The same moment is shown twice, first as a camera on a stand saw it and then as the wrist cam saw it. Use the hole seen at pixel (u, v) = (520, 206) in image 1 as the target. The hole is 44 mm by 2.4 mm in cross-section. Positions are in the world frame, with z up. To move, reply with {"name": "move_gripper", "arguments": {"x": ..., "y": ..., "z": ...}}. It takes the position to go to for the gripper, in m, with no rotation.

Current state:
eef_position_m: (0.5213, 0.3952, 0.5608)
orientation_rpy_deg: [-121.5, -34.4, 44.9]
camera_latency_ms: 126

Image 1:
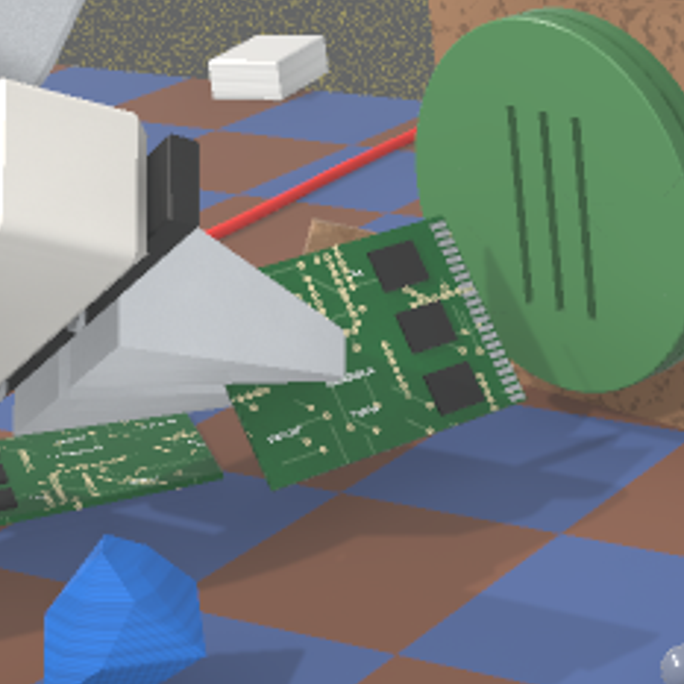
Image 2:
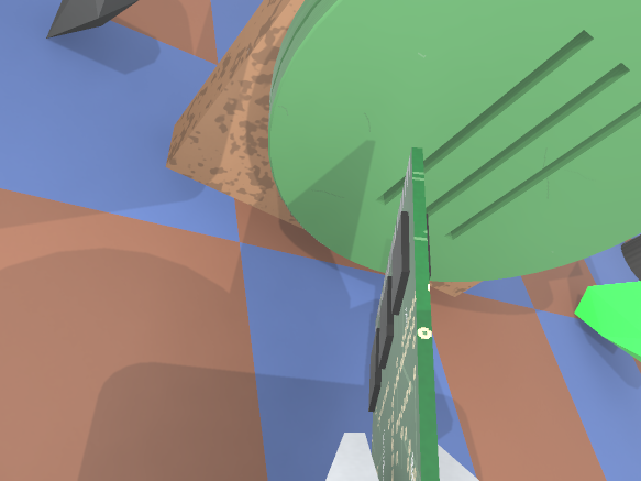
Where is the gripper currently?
(0.5213, 0.3952, 0.5608)
